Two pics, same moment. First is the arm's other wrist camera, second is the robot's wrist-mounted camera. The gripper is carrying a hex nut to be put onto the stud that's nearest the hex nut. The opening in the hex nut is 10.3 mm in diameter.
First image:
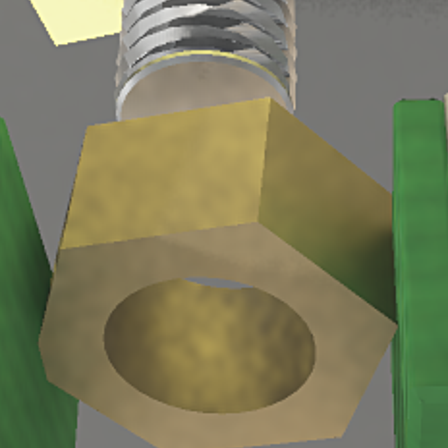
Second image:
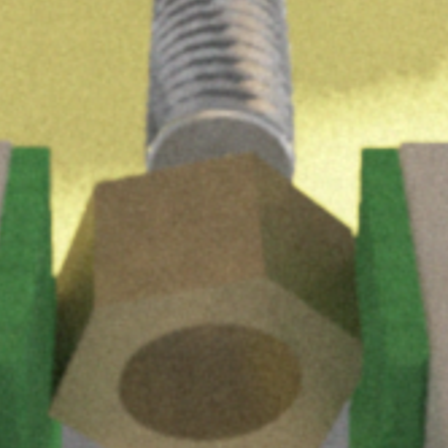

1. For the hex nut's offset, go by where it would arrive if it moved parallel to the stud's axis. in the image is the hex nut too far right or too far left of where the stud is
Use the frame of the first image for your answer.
too far right
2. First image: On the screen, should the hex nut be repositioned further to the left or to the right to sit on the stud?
It should be repositioned further to the left.
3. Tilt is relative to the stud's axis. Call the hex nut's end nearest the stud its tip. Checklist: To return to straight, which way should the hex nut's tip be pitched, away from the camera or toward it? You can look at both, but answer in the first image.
The tip should be pitched 6° toward the camera.
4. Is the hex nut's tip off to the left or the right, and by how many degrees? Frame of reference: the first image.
The right, 4°
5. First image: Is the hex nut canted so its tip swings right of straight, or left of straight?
Right
